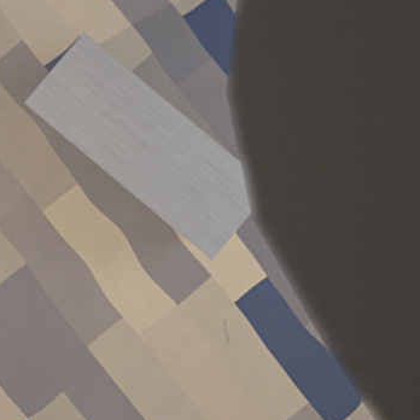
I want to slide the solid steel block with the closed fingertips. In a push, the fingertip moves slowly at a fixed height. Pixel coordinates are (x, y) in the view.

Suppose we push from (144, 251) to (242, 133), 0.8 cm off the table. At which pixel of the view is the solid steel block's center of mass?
(149, 141)

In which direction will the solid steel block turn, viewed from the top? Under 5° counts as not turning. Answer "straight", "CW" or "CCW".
CCW
